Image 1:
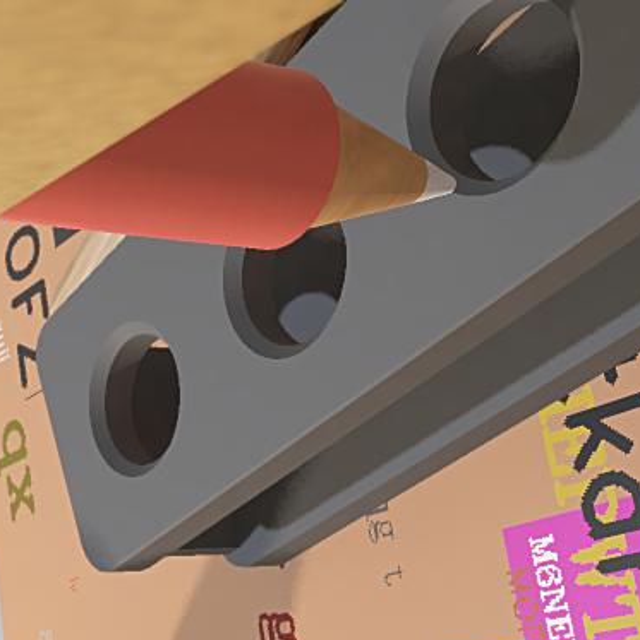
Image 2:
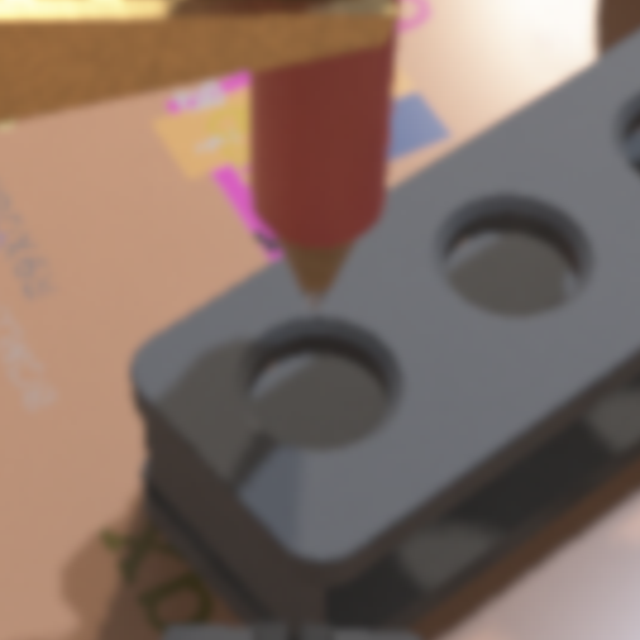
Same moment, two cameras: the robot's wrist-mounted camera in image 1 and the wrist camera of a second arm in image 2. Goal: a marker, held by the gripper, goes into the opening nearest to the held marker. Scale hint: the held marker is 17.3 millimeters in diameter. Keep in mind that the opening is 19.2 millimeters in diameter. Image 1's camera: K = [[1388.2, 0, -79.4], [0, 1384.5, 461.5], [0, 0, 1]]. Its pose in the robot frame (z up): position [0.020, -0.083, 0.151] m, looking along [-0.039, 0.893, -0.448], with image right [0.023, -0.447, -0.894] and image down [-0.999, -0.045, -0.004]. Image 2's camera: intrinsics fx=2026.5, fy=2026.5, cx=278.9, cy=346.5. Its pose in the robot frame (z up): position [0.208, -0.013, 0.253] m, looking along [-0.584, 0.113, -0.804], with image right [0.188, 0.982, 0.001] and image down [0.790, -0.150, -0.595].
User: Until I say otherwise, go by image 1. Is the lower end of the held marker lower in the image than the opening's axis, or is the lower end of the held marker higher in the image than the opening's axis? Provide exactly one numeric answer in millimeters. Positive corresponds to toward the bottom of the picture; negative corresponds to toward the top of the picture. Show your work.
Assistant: Leading end at (449, 185), opening at (488, 86)
Gap along the axis ≈ 3.5 mm
Pushed straight in, it lands at (473, 188)
Its miss has a component of 103.4 px toward the bottom of the picture
Scale that way ≈ 9.96 px/mm
Offset = 103.4 / 9.96 = 10.4 mm
=> 10.4
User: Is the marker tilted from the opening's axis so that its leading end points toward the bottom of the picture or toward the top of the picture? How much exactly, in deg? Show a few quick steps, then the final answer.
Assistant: Leading end at (449, 185)
30 mm back along its center line: (219, 151)
If it were straight, that would be at (220, 155)
The difference has a component of 3.6 px toward the top of the picture
At about 10.87 px/mm, that's 3.6 / 10.87 = 0.3 mm
Its rear end leans asin(0.3 / 30) = 1° that way, so its leading end points toward the bottom of the picture
=> Down, 1 deg
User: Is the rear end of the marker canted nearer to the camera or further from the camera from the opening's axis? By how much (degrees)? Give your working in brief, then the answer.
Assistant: If it were straight, the marker would be seen about 44° from end-on
It's seen about 44° from end-on
Its rear end leans 44 - 44 = 0°
=> 0 deg
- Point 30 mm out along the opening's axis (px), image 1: (262, 46)
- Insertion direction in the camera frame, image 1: [0.89, 0.00, 0.45]
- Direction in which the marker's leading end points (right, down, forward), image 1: [0.90, 0.02, 0.45]
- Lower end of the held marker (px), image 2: (314, 305)
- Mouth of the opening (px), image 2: (318, 383)
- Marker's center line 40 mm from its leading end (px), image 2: (320, 103)
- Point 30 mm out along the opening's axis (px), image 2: (322, 240)
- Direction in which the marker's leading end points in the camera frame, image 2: [-0.01, 0.59, 0.81]
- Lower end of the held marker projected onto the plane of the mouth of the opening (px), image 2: (313, 321)
